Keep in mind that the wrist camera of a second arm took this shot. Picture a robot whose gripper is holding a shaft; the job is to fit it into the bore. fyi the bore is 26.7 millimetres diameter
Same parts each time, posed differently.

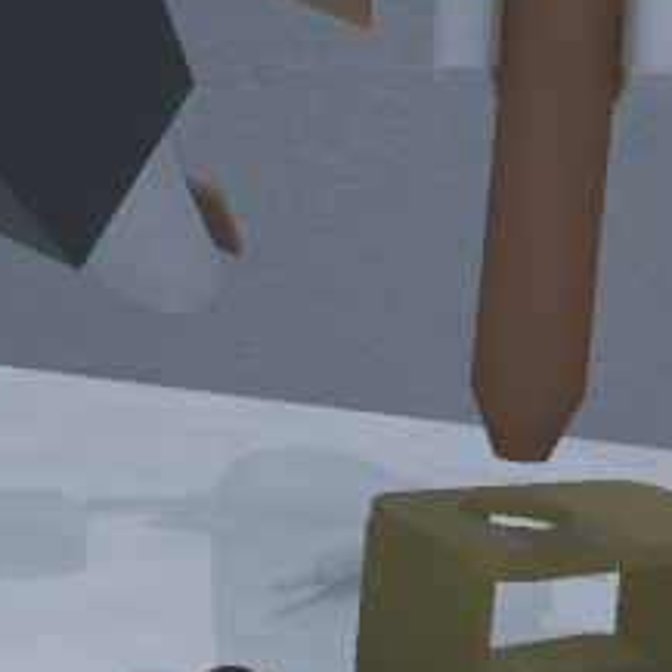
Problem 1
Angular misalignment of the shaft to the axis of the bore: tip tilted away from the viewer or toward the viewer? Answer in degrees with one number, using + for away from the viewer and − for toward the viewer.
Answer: -2
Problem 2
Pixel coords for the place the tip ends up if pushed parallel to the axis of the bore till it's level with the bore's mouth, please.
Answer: (516, 504)

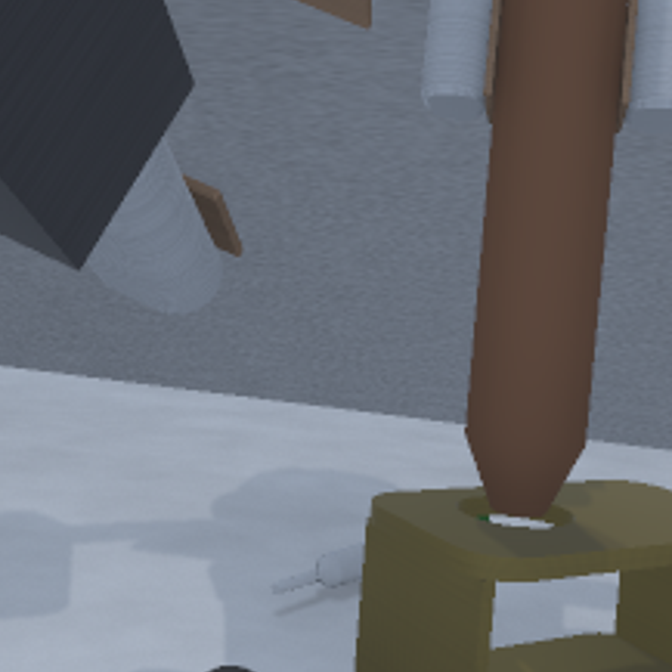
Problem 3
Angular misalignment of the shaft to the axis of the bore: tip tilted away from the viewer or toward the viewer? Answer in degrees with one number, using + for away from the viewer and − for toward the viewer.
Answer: 0
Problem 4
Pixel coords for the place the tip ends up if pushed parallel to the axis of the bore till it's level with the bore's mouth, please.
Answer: (517, 516)

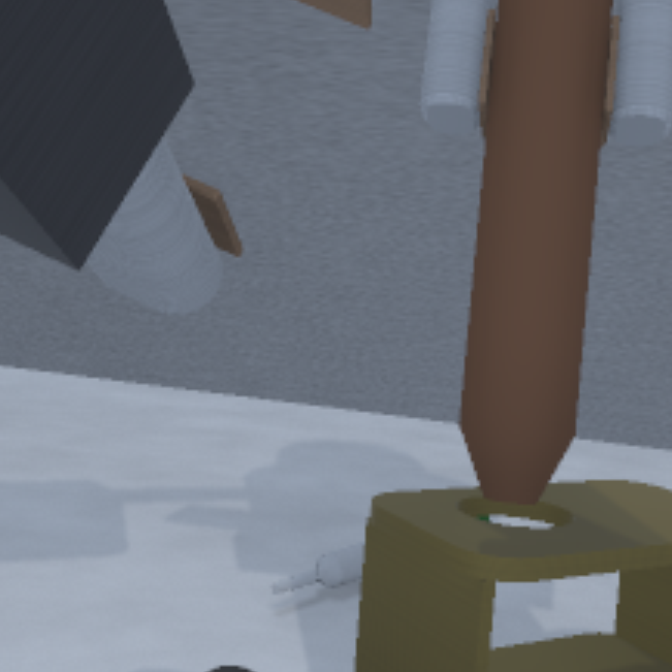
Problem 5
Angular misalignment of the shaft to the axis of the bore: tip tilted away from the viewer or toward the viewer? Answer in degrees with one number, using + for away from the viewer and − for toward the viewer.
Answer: -6
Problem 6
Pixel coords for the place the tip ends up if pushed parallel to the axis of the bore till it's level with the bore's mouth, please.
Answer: (509, 507)

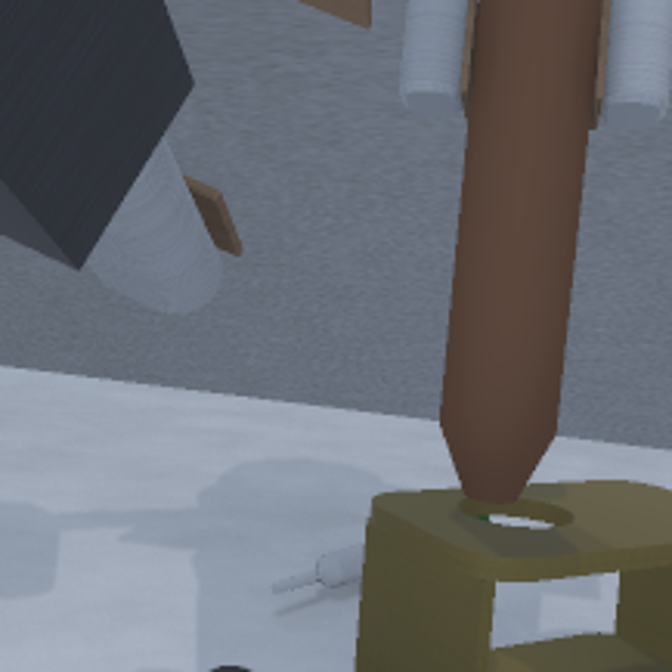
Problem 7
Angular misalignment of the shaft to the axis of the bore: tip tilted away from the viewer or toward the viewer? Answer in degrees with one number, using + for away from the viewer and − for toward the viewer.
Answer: 2
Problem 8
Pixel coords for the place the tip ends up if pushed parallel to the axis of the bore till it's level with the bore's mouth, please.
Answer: (489, 506)

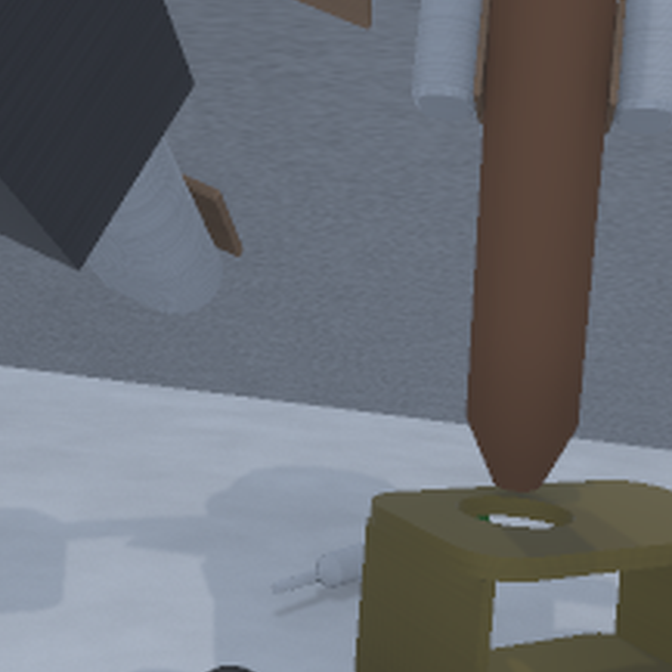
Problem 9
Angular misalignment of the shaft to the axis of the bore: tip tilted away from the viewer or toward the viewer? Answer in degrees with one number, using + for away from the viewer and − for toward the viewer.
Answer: 12
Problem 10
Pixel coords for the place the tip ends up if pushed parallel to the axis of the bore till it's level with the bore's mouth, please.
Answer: (515, 495)

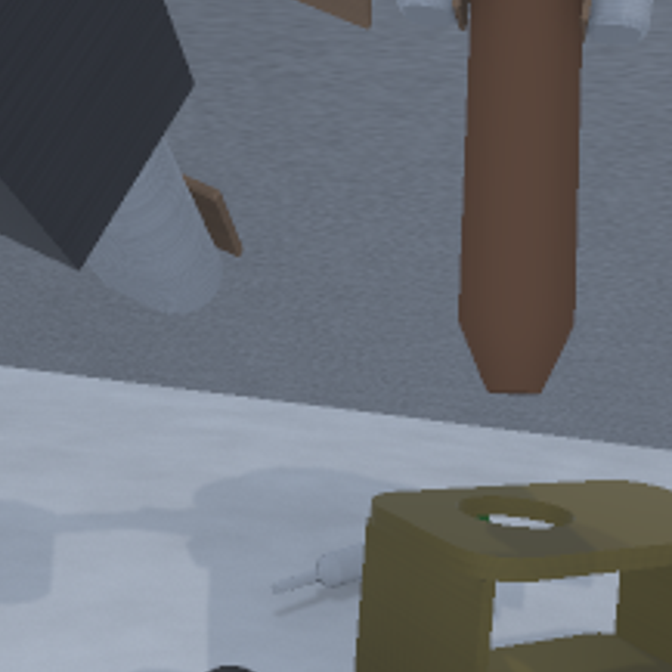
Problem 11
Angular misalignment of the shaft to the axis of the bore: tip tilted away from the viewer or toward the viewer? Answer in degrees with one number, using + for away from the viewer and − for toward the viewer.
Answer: -10
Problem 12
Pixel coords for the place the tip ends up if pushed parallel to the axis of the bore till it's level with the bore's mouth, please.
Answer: (503, 507)

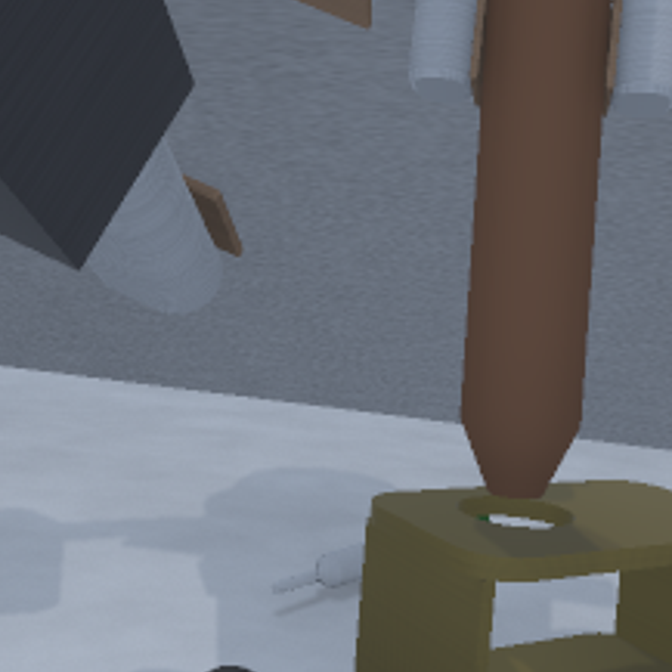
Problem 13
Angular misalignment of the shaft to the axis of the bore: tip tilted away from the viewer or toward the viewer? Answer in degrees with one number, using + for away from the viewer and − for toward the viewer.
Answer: -2
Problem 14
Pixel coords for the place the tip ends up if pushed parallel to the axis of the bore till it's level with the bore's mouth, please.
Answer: (512, 516)
